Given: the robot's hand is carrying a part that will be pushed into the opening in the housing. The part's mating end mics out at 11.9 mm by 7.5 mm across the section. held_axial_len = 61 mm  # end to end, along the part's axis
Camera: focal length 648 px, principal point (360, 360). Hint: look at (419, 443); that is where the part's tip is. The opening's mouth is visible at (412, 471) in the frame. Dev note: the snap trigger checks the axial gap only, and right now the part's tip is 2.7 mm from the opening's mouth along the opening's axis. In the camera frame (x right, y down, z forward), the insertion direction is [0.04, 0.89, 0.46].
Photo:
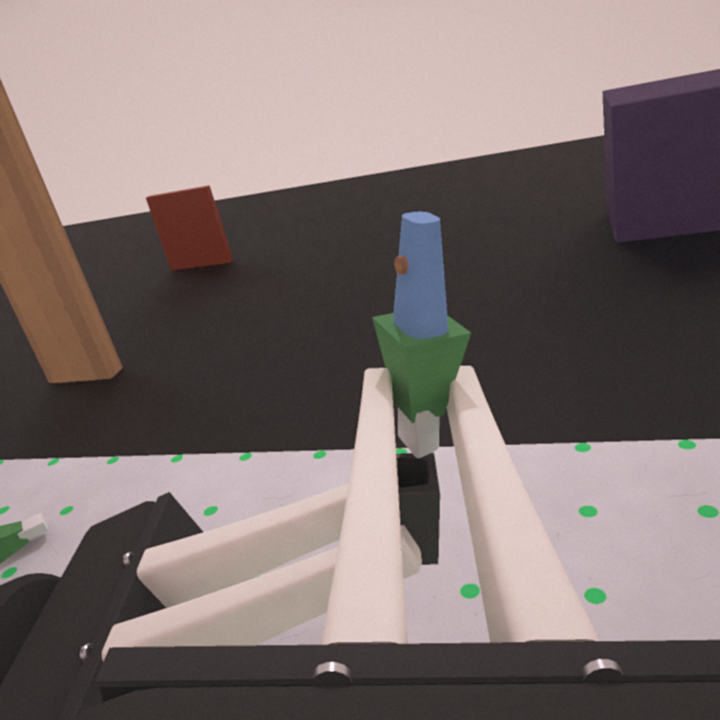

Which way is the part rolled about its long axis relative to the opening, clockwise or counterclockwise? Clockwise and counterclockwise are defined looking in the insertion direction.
Counterclockwise
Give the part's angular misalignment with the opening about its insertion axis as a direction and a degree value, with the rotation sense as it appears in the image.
anticlockwise 23 deg
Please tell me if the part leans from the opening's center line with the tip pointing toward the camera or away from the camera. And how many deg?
0°
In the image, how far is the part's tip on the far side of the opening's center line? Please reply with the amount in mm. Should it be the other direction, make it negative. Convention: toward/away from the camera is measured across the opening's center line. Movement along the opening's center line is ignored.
8.6
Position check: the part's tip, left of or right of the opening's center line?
Right
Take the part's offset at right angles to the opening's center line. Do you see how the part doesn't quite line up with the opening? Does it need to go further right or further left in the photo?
It needs to go further left.
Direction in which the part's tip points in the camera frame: [0.04, 0.89, 0.46]
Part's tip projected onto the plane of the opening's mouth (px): (419, 452)
